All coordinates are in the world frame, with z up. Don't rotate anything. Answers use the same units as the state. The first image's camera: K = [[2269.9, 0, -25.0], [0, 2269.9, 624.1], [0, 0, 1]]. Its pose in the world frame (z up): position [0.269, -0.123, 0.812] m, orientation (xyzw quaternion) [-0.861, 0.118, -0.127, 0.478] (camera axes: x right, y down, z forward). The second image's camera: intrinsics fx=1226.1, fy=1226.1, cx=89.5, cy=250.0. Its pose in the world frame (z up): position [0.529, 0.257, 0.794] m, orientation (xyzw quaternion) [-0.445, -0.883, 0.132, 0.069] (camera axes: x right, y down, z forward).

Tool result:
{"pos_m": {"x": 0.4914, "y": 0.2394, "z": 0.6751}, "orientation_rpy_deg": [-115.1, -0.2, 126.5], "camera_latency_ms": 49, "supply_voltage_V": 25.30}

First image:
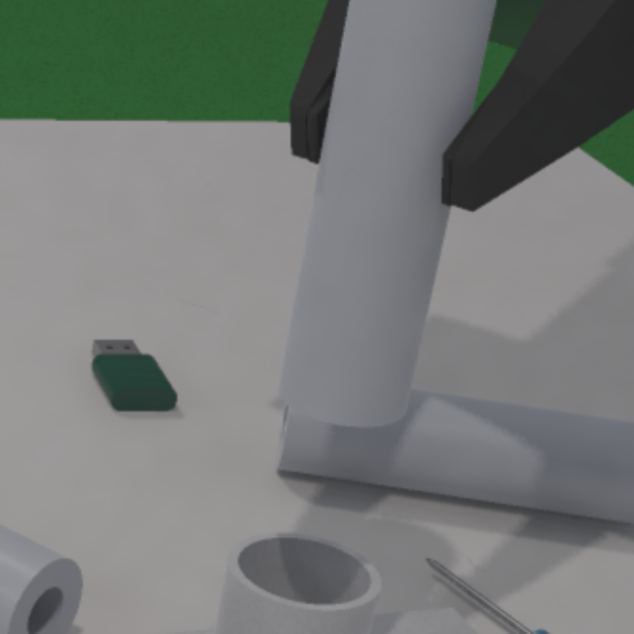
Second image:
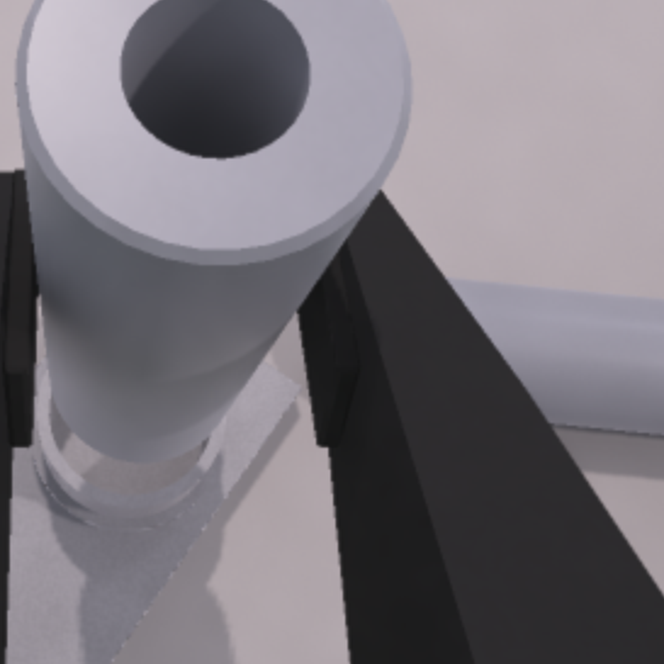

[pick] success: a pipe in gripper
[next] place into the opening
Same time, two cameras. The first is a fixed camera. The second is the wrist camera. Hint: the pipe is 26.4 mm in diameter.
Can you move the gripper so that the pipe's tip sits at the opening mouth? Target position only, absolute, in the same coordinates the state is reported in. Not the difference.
{"x": 0.4908, "y": 0.2389, "z": 0.6350}
